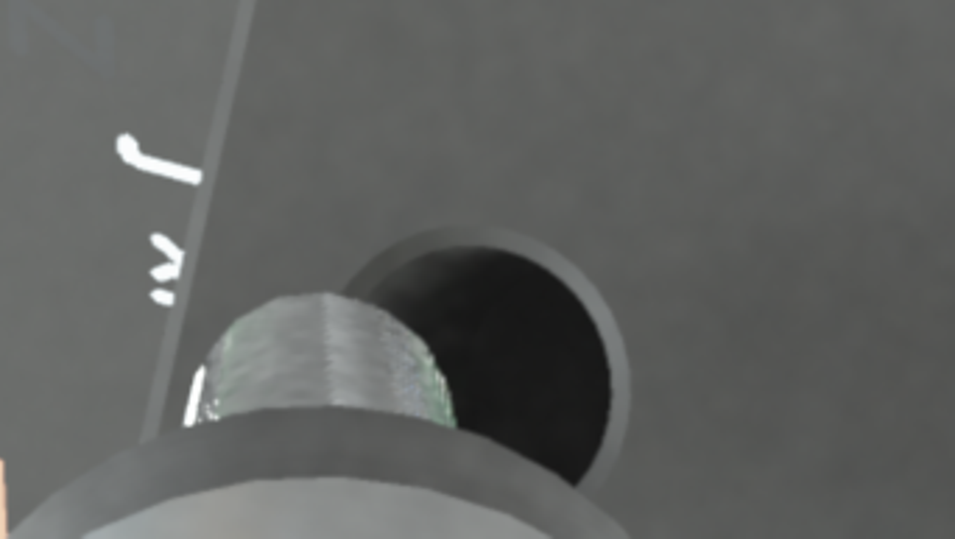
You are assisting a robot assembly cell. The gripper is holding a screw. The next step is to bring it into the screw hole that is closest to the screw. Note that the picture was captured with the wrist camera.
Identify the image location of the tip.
(318, 419)
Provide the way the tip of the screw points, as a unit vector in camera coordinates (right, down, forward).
[0.00, 0.04, 1.00]
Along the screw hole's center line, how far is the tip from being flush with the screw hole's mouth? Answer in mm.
Unclear when looking along the axis: about 0 to 8 mm. A side view would help.
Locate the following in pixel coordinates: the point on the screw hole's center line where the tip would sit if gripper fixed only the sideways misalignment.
(453, 389)
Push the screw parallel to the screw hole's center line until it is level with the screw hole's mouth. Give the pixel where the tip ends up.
(338, 417)
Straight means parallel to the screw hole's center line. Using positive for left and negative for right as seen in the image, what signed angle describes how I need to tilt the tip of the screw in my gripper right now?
-11.8°
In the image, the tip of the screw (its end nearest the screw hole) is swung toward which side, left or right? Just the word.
left
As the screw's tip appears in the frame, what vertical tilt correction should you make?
Tip tilted down
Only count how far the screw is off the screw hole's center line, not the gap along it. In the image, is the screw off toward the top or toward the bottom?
Bottom
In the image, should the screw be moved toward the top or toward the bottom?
Top
